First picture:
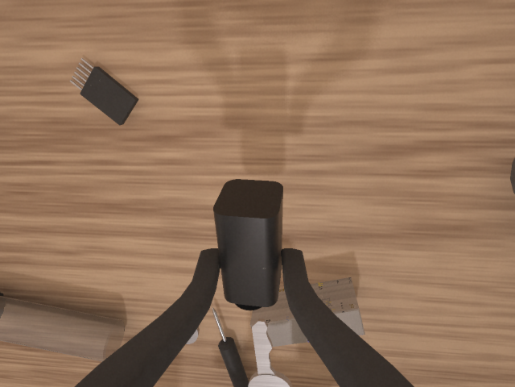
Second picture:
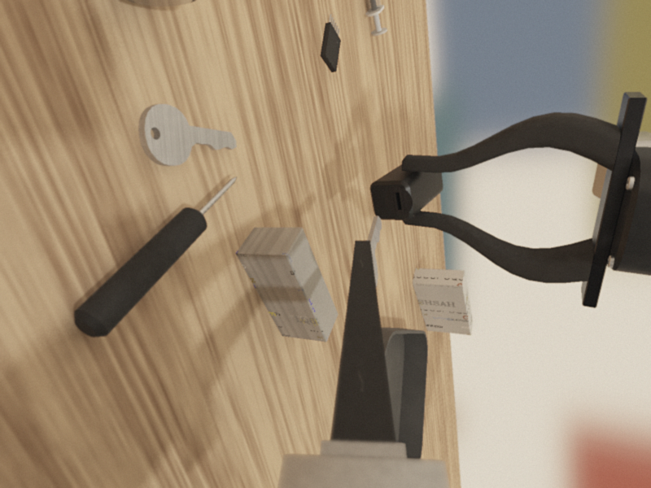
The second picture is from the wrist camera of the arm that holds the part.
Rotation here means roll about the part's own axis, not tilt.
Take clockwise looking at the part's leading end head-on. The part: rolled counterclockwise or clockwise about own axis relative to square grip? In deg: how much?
clockwise, 13.8°
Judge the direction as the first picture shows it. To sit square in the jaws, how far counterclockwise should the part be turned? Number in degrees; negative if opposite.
+13.8
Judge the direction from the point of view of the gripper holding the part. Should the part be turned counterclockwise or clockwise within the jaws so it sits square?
clockwise
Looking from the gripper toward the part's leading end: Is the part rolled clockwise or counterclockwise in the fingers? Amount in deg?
counterclockwise, 13.8°
